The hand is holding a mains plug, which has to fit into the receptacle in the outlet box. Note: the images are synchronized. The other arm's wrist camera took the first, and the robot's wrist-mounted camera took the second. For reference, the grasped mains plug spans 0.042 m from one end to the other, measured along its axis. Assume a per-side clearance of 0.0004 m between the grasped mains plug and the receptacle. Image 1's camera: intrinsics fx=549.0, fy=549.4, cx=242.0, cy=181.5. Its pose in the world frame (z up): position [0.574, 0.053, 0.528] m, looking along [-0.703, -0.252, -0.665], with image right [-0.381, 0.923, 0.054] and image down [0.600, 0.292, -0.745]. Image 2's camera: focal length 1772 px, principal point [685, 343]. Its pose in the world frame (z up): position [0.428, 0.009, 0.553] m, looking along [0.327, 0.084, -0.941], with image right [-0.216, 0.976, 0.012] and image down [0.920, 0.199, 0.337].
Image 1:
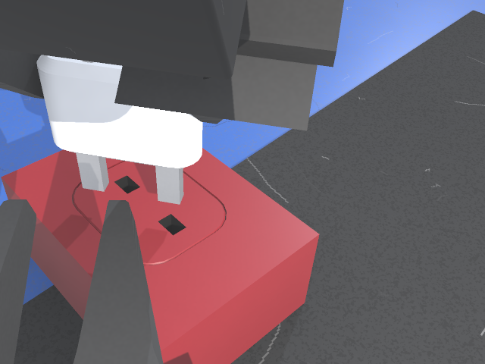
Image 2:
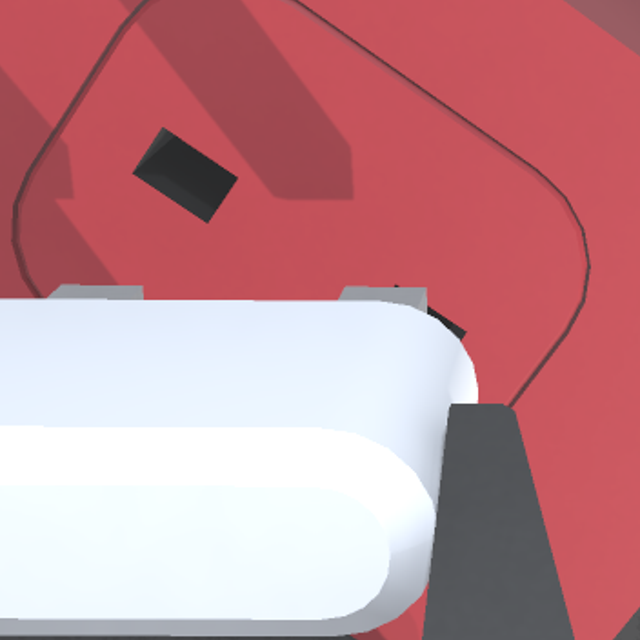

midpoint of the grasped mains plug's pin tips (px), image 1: [133, 192]
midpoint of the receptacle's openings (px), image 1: [148, 203]
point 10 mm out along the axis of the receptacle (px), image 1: [146, 178]
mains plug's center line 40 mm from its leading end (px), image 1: [119, 68]
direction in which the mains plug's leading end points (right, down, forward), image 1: [-0.05, 0.74, 0.67]
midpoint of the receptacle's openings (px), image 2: [302, 254]
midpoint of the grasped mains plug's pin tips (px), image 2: [247, 308]
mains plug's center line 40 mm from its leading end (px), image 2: [91, 533]
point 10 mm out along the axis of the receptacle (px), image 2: [277, 292]
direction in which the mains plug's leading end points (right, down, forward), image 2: [-0.01, -0.34, 0.94]
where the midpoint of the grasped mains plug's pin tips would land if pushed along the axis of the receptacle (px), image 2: [263, 284]
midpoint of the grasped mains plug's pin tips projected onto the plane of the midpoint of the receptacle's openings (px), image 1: [134, 207]
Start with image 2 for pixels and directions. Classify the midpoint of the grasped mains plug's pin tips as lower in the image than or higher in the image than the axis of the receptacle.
lower
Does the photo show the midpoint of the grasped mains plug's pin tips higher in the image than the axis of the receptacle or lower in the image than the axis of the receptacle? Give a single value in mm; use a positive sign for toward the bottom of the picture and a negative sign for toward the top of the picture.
2.6
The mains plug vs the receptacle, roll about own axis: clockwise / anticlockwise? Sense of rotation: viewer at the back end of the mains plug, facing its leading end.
anticlockwise
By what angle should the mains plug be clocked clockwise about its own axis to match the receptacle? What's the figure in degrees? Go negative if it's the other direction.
36
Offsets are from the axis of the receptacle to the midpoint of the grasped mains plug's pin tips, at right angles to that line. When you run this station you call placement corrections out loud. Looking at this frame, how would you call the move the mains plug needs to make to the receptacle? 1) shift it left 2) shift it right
2
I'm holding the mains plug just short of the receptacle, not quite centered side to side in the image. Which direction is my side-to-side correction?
Rightward.
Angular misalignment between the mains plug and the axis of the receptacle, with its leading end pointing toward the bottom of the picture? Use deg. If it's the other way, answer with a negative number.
0
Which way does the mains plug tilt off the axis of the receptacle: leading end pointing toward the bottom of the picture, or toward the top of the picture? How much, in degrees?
0°
